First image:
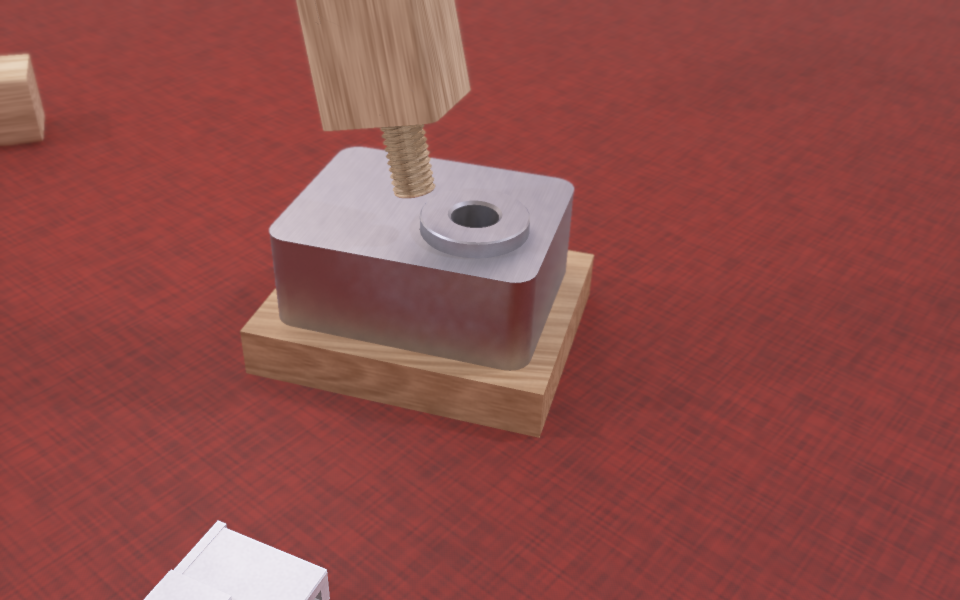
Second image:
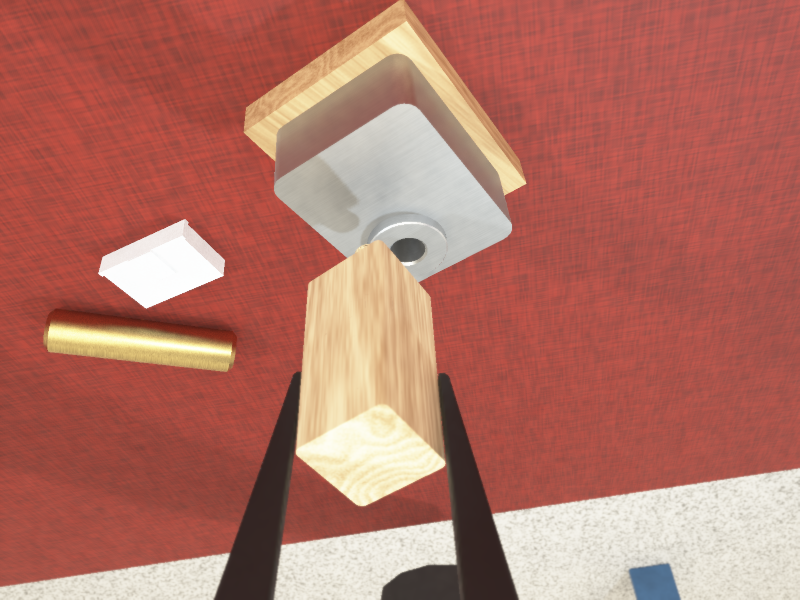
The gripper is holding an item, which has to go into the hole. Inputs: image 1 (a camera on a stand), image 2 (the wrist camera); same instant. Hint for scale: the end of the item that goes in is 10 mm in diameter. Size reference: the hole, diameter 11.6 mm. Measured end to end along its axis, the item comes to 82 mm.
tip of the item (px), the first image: (414, 191)
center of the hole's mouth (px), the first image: (475, 214)
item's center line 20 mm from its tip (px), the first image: (398, 106)
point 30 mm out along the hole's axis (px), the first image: (478, 95)
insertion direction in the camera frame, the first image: [-0.03, 0.82, 0.58]
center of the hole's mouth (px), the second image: (407, 251)
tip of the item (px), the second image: (369, 256)
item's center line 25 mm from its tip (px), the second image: (370, 303)
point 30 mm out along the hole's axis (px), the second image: (416, 323)
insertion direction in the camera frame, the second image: [-0.08, -0.76, 0.64]
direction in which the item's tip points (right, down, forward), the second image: [-0.04, -0.59, 0.81]
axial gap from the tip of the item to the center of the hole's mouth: 7 mm
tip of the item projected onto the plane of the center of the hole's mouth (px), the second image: (368, 239)
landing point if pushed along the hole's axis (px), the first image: (415, 218)

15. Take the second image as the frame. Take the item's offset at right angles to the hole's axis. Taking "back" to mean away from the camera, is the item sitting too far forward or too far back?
too far forward

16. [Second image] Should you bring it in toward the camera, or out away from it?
Out away from it

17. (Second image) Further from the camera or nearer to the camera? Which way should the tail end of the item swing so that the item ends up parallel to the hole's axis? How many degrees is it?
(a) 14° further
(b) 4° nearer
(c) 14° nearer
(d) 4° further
a

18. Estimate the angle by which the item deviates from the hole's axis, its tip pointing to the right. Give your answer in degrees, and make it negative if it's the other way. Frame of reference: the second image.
1

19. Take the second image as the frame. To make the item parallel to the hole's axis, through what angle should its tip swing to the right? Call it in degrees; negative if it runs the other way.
-1

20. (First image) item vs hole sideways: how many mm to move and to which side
14 mm, right
